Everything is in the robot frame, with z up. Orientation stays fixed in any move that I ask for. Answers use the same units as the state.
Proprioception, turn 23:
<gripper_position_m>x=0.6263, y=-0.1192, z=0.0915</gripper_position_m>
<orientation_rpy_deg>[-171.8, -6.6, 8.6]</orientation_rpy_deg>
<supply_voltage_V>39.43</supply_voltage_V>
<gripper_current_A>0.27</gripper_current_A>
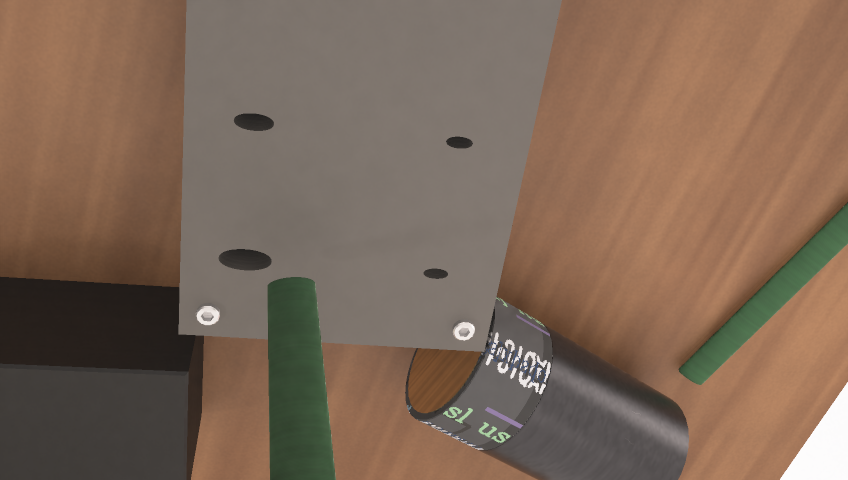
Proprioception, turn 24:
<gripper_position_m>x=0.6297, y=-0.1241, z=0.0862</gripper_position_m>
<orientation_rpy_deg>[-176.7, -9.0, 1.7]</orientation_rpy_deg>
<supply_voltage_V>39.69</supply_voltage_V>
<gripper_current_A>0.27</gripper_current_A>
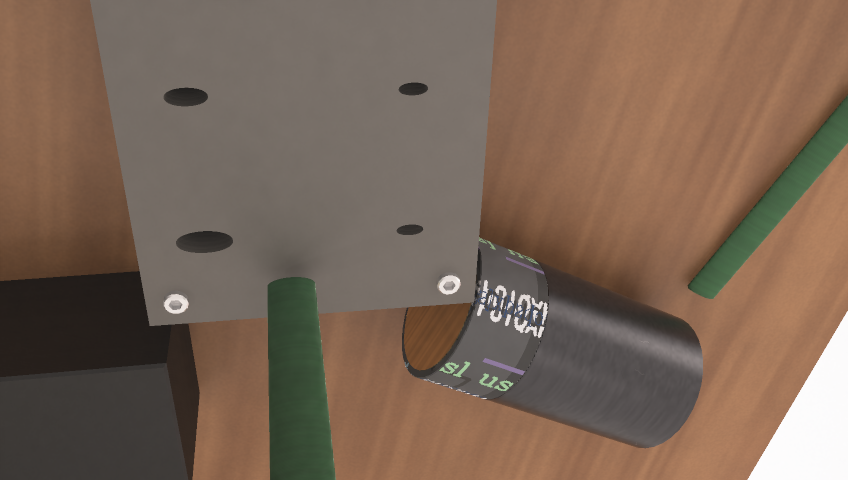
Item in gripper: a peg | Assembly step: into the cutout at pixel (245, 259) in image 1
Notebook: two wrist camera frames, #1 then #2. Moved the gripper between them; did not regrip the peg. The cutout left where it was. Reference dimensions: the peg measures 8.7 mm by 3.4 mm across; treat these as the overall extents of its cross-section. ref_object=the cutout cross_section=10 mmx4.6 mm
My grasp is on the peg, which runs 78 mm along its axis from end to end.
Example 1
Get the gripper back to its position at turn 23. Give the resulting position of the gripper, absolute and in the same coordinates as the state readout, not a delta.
x=0.6263, y=-0.1192, z=0.0915
